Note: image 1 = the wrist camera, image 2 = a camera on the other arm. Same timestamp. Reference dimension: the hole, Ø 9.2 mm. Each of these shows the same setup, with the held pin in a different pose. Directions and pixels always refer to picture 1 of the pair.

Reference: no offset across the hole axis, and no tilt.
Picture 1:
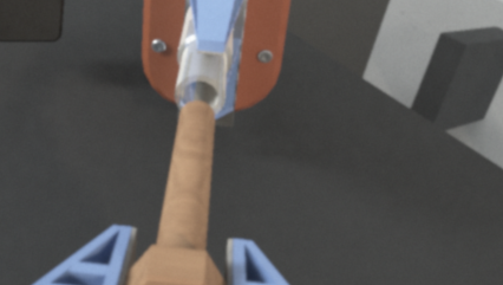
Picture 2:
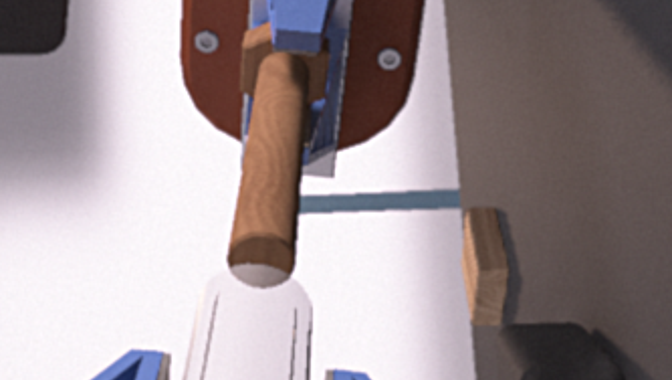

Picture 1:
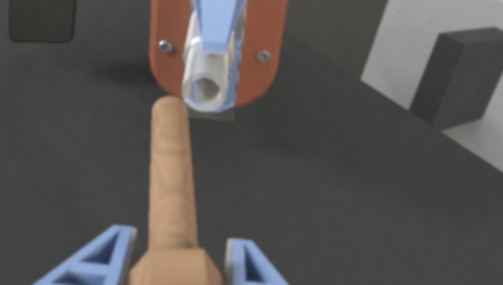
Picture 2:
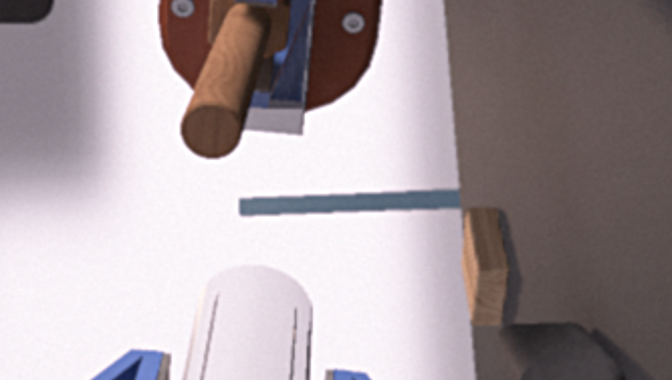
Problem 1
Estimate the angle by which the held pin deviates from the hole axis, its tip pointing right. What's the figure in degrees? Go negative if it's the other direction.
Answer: -8
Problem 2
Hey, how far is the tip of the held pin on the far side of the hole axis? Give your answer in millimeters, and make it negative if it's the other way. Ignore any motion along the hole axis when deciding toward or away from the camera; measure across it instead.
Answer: -8
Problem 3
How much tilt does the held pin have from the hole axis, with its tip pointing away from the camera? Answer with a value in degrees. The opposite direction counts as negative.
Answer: -1
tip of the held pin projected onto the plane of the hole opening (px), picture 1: [179, 63]
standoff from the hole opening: 23 mm

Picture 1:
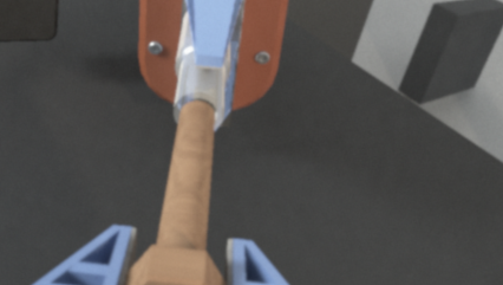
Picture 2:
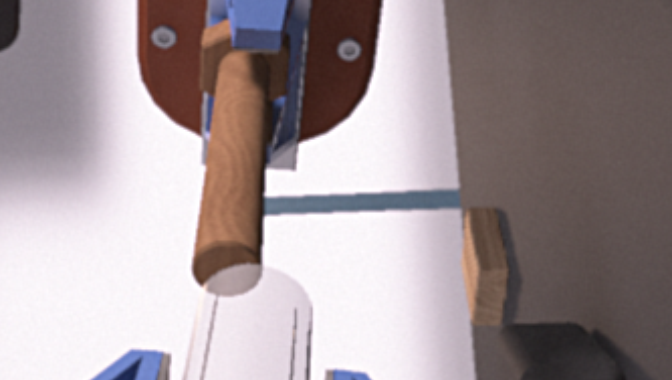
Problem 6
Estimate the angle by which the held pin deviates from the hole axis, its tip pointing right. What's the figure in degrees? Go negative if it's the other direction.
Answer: 1
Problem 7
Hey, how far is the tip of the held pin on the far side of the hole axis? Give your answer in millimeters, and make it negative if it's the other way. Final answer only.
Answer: -4
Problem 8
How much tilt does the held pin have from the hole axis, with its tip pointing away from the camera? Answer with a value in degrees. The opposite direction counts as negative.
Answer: 3
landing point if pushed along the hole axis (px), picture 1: [198, 100]
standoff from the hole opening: 6 mm

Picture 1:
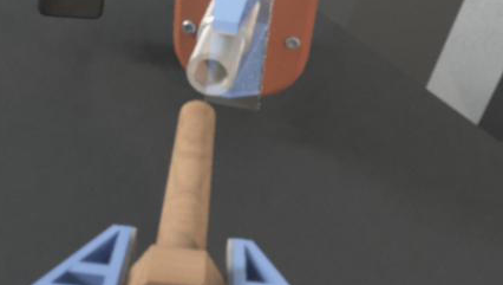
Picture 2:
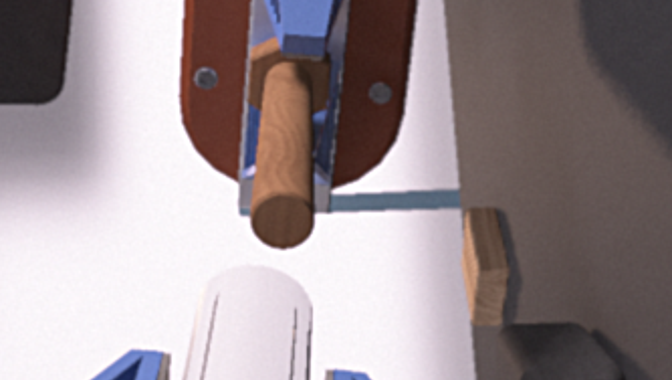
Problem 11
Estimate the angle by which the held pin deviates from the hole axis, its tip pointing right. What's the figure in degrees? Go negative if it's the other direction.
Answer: -7
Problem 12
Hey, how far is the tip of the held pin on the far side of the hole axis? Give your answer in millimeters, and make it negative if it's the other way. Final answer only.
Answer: 2
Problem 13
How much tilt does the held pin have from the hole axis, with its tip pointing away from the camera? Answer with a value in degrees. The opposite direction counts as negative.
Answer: 3
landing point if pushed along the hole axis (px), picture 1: [209, 81]
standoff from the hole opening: 16 mm
